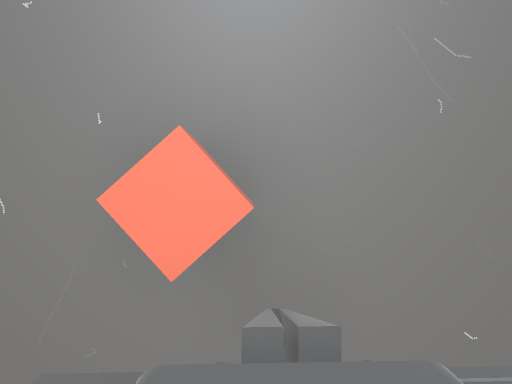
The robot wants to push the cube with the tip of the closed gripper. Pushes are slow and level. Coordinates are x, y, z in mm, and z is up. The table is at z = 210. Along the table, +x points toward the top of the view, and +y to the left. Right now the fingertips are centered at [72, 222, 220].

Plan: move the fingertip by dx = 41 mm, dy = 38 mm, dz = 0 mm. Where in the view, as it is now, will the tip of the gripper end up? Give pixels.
[179, 220]

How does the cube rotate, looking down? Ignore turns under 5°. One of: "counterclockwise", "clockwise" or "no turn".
clockwise

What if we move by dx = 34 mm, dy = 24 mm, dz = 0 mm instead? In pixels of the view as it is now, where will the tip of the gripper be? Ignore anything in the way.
[215, 239]
